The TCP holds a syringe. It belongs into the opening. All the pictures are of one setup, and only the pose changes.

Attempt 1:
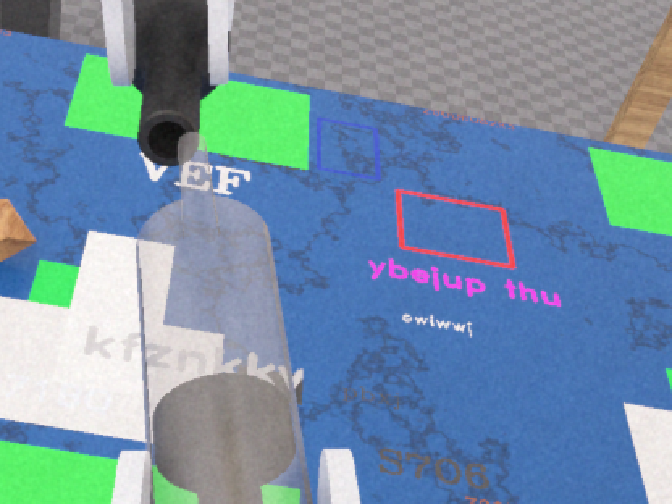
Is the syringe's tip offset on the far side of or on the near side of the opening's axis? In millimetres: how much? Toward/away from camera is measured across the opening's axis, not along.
0 mm
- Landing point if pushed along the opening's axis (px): (192, 140)

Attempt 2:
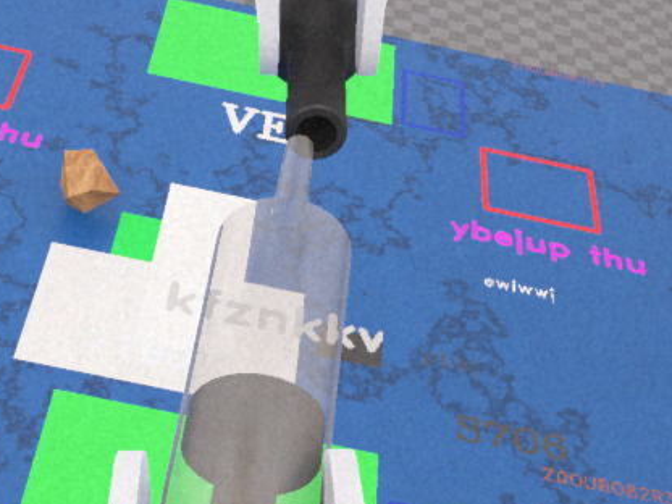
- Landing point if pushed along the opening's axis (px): (300, 134)

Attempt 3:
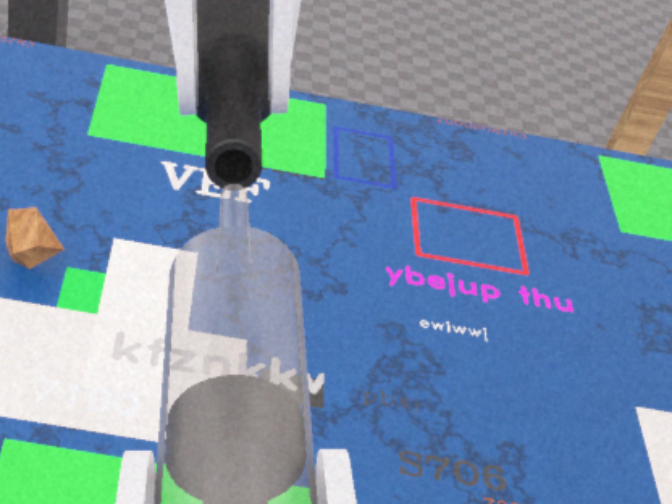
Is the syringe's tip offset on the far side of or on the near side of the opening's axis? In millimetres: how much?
0 mm
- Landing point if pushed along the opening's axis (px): (233, 166)

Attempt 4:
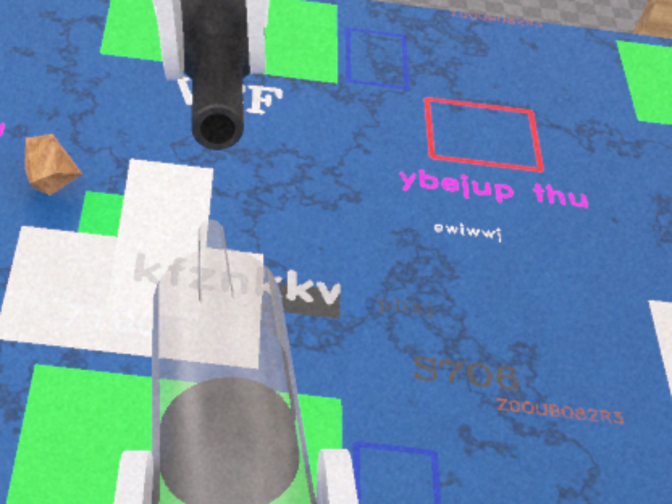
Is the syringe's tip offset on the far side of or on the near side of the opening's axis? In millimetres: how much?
0 mm
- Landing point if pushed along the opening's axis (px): (211, 127)
